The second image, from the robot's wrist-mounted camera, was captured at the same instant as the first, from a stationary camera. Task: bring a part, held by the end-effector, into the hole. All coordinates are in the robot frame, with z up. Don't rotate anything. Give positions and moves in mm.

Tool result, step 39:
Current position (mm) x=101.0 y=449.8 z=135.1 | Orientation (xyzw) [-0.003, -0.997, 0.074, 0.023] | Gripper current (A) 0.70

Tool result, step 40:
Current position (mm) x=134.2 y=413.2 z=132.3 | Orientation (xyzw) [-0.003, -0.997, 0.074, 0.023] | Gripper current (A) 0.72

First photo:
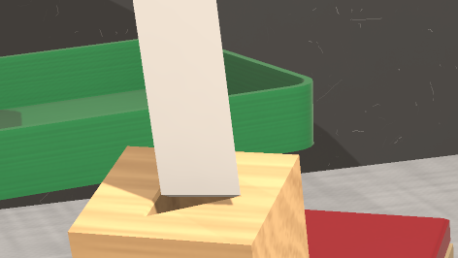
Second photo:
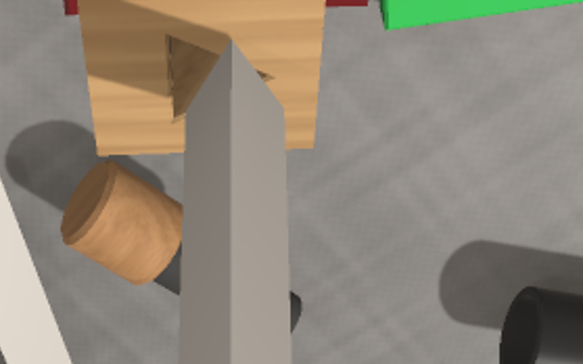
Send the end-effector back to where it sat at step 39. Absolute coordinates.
x=101.0 y=449.8 z=135.1

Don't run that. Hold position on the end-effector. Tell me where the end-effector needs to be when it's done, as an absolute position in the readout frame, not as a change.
x=134.2 y=413.2 z=132.3
